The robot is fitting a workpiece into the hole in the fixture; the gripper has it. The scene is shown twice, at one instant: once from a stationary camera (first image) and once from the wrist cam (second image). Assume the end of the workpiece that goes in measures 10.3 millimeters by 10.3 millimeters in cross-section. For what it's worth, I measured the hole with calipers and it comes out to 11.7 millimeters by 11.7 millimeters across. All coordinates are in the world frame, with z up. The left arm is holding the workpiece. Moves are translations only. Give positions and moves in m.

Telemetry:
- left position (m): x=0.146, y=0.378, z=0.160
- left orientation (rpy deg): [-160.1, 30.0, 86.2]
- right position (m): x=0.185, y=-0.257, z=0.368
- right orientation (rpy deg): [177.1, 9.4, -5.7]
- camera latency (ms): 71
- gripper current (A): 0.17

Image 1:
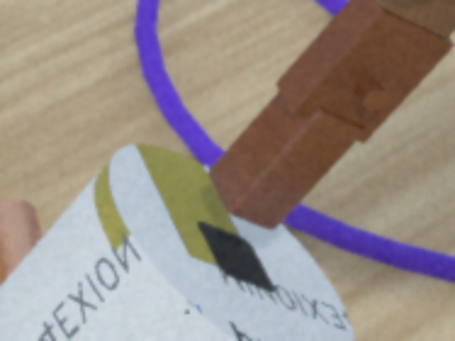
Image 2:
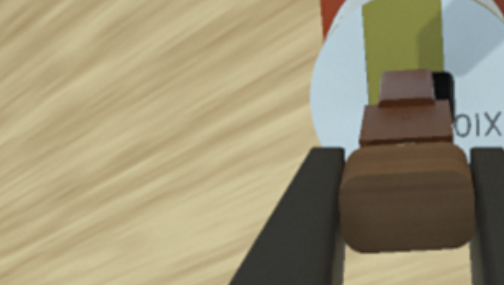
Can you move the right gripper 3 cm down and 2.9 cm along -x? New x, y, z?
x=0.156, y=-0.257, z=0.338

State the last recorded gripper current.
0.17 A
